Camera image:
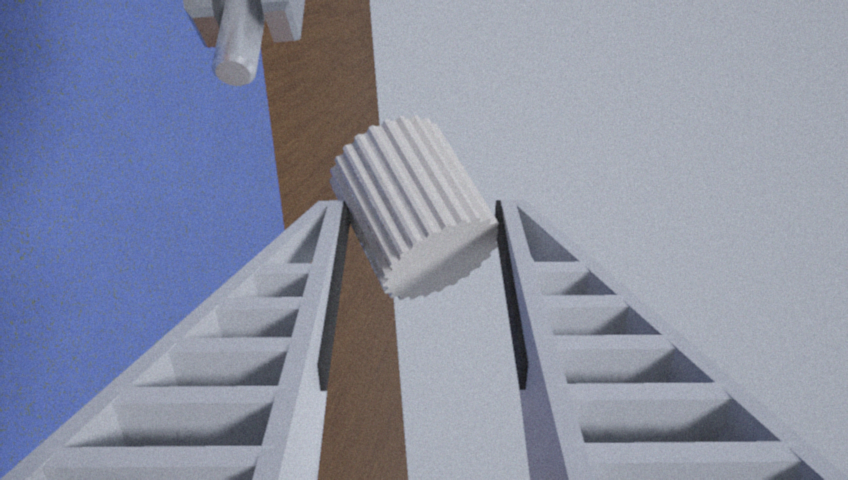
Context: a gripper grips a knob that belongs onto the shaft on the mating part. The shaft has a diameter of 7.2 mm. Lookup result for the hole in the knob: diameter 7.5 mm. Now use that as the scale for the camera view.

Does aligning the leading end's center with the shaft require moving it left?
Yes

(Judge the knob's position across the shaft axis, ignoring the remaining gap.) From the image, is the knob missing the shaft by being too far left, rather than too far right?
No

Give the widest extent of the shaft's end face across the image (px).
36 px

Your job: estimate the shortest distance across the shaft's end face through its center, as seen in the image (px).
24 px

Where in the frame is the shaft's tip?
(233, 73)

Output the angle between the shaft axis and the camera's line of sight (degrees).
46°

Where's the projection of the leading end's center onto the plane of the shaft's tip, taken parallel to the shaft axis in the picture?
(389, 64)

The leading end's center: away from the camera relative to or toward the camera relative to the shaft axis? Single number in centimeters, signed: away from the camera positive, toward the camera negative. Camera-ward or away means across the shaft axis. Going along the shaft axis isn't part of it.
-0.73

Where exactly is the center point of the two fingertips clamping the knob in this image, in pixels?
(422, 212)

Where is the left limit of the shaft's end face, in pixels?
(215, 71)

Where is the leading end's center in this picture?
(386, 160)

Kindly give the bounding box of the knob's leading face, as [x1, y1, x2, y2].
[333, 119, 437, 197]

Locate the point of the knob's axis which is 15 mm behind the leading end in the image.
(430, 237)

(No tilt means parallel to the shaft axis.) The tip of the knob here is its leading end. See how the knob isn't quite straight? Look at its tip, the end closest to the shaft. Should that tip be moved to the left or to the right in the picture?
Right

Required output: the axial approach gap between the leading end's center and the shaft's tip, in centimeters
2.01 cm

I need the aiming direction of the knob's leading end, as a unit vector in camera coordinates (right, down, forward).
[-0.44, -0.77, 0.46]

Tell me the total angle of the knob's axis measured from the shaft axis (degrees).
25°

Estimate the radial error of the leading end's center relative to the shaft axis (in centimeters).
2.62 cm
